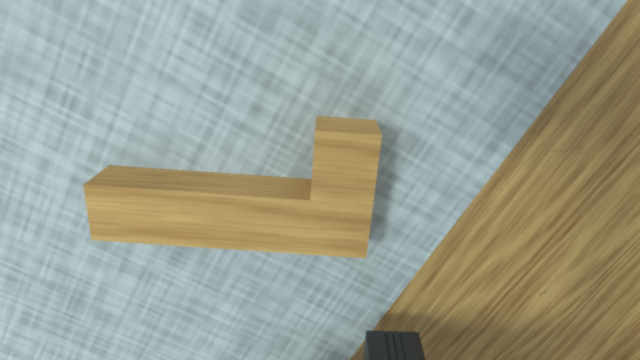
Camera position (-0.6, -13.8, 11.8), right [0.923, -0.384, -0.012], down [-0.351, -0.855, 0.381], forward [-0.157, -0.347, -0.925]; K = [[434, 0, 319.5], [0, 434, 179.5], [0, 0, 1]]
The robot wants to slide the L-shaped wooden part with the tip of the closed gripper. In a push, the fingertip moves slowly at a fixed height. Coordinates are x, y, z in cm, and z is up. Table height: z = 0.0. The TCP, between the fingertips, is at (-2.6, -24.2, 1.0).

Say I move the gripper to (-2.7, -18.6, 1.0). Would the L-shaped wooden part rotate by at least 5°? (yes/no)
yes

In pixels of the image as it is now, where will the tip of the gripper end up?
(319, 206)
